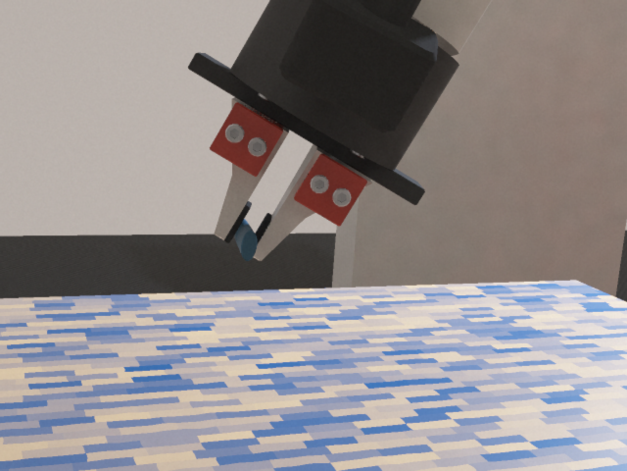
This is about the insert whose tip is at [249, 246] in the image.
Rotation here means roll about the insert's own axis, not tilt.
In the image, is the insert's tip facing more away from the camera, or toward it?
toward

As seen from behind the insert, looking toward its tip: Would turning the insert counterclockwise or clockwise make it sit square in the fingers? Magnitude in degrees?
counterclockwise, 21.8°
